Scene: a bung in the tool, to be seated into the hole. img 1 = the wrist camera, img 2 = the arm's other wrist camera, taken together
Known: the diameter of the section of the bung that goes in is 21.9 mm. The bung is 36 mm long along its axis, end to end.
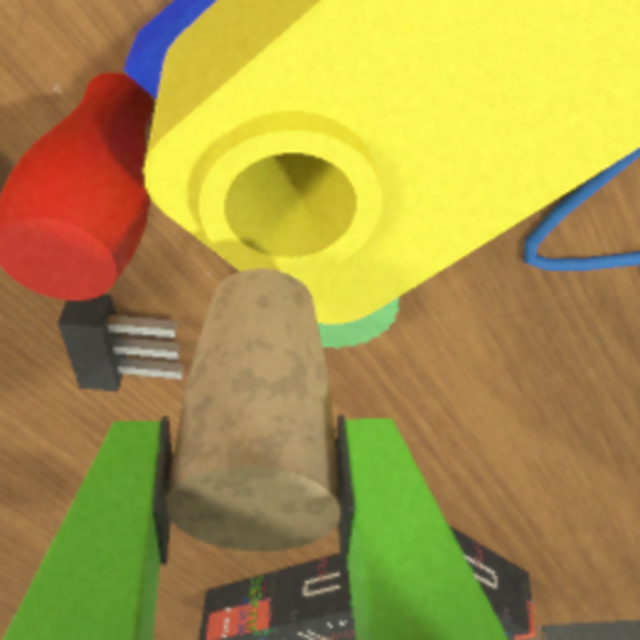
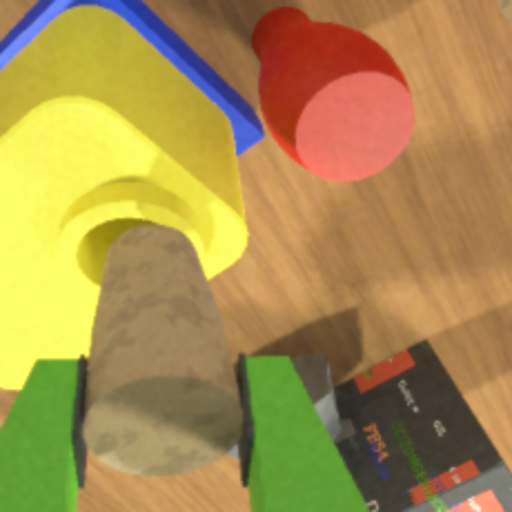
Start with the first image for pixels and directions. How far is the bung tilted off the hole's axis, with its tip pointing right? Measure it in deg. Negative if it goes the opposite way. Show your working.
Tip at (262, 303)
30 mm back along its center line: (254, 468)
If it were straight, that would be at (266, 460)
The difference has a component of 12.4 px left
At about 7.29 px/mm, that's 12.4 / 7.29 = 1.7 mm
Its rear end leans asin(1.7 / 30) = 3° that way, so its tip points right
Answer: 3
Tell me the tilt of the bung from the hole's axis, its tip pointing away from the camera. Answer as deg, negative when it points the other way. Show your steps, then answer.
If it were straight, the bung would be seen about 45° from end-on
It's seen about 49° from end-on
Its rear end leans 49 - 45 = 4° away from the camera, so its tip points towards the camera
Answer: -4
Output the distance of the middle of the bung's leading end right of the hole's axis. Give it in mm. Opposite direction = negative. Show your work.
Tip at (262, 303), hole at (290, 207)
Gap along the axis ≈ 11.7 mm
Pushed straight in, it lands at (261, 257)
Its miss has a component of 30.7 px left
Scale that way ≈ 5.76 px/mm
Offset = 30.7 / 5.76 = 5.3 mm
Answer: -5.3
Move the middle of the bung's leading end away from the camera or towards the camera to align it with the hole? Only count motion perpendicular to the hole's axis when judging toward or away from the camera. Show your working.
The first image: tip at (262, 303), hole at (290, 207)
The second image: tip at (152, 260), hole at (130, 257)
Let g be the gap along the axis, d the offset away from the first image's camera, and s the offset to the right in the first image
s ≈ -5.3 mm
In the first image it looks 15.6 mm out along the axis: 0.62 g + 0.79 d + 0.03 s = 15.6
In the second image it looks 0.3 mm out along the axis: 0.71 g - 0.7 d + 0.08 s = 0.3
Solving: g = 11.7 mm, d = 10.8 mm
Answer: Towards
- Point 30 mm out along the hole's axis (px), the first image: (299, 340)
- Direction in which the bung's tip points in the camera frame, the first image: [0.04, -0.67, 0.74]
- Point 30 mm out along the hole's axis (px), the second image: (125, 380)
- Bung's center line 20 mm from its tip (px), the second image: (158, 342)
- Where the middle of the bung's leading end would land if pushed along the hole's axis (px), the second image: (152, 217)
